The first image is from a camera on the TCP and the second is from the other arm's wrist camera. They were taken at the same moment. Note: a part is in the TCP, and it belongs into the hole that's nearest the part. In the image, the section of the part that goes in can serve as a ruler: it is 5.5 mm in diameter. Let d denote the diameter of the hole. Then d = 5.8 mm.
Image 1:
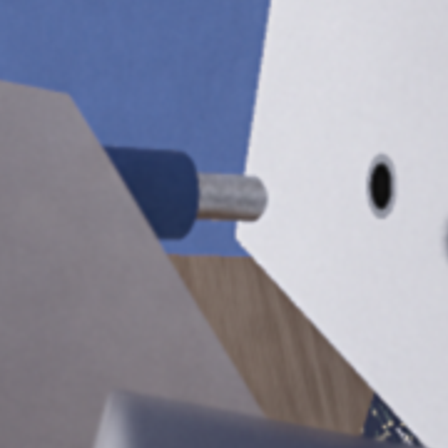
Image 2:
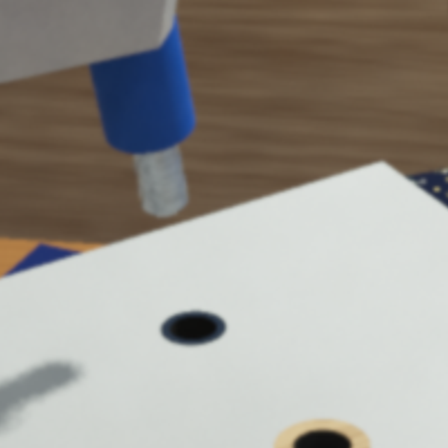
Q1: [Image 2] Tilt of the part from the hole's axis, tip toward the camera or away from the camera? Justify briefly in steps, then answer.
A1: If it were straight, the part would be seen about 62° from end-on
It's seen about 54° from end-on
Its back end leans 62 - 54 = 8° toward the camera, so its tip points away from the camera
Final answer: Away
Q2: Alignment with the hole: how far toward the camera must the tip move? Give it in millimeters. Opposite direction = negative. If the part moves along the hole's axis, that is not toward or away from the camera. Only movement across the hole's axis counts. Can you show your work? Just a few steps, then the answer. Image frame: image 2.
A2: Image 2: tip at (166, 206), hole at (193, 328)
Image 1: tip at (259, 199), hole at (381, 186)
Let g be the gap along the axis, d the offset away from image 2's camera, and s the offset to the right in image 2
s ≈ -2.3 mm
In image 2 it looks 14.1 mm out along the axis: 0.85 g + 0.52 d = 14.1
In image 1 it looks 2.1 mm across the axis (down is positive): 0.7 d - 0.71 s = 2.1
Solving: g = 16.2 mm, d = 0.7 mm
Final answer: +0.7
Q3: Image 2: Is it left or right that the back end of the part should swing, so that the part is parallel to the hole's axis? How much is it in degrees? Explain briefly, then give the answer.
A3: Tip at (166, 206)
10 mm back along its center line: (151, 134)
If it were straight, that would be at (161, 127)
The difference has a component of 10.2 px left
At about 8.93 px/mm, that's 10.2 / 8.93 = 1.1 mm
Its back end leans asin(1.1 / 10) = 6° that way, so its tip points right
Final answer: 6° right
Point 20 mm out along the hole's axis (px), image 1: (225, 179)
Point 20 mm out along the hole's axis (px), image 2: (184, 177)
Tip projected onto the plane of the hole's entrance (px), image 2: (173, 326)
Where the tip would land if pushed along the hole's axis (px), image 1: (385, 204)
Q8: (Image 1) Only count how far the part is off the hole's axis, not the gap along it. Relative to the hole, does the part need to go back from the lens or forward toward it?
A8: Back from the lens, 1.1 mm.
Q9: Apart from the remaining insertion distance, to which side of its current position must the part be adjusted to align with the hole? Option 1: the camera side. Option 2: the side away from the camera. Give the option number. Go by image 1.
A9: 2
